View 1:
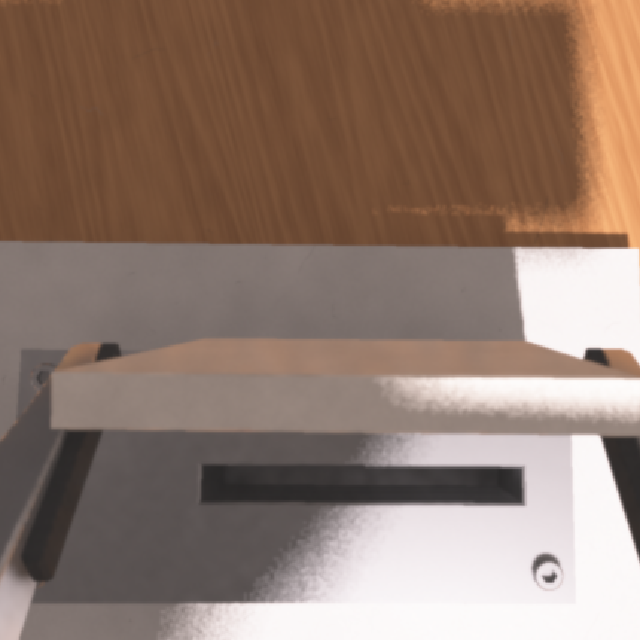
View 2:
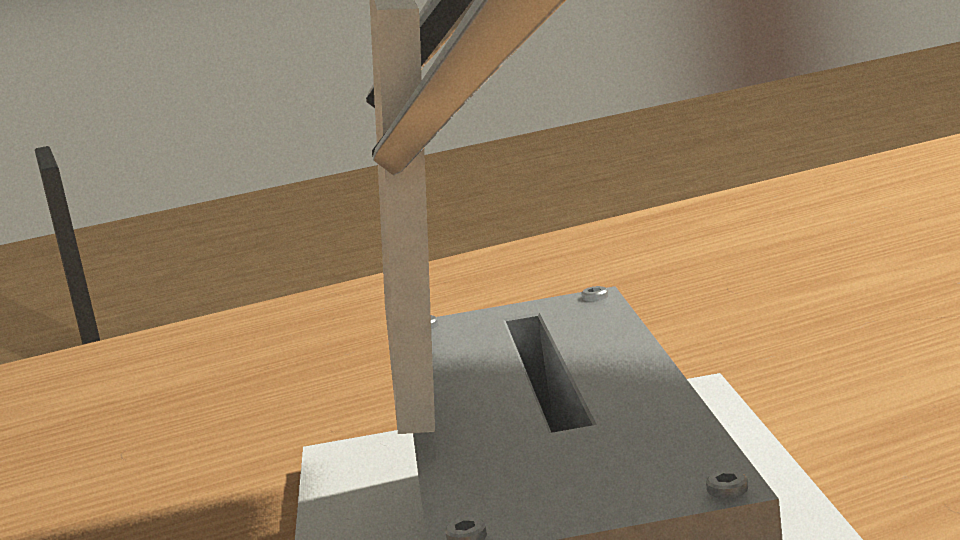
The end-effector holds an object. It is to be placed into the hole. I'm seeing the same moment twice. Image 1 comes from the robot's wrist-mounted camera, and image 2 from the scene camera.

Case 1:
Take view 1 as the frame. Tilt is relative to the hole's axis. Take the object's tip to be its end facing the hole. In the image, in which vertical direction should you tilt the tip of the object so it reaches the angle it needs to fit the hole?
Down
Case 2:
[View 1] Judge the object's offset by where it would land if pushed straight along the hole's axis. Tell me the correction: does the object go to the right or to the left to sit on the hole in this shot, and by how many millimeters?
To the left, 1 millimeter
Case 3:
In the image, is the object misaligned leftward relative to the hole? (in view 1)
No
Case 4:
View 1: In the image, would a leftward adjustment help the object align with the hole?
Yes
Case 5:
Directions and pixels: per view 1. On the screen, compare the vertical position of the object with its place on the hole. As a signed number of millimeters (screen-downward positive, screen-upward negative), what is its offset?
-25 mm
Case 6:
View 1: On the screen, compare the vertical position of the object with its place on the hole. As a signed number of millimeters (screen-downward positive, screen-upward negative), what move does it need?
+25 mm
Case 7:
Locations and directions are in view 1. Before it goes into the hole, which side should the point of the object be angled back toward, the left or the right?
It should be angled back toward the left.
